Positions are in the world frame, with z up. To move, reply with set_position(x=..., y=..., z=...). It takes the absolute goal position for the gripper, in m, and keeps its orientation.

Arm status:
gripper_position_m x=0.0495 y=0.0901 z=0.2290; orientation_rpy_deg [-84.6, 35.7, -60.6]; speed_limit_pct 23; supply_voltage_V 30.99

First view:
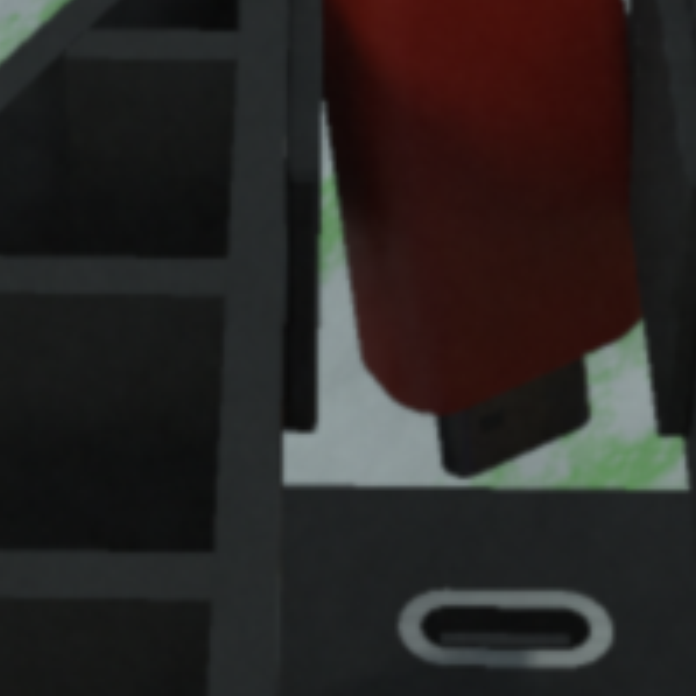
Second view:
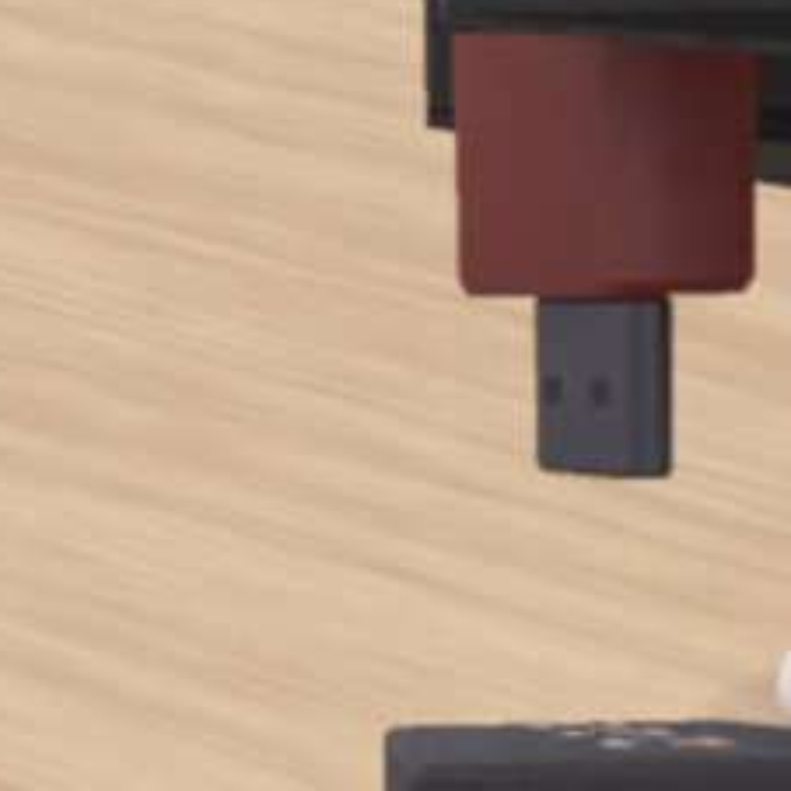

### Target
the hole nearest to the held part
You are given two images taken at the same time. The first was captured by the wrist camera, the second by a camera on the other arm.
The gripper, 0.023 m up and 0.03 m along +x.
set_position(x=0.0795, y=0.0901, z=0.2520)
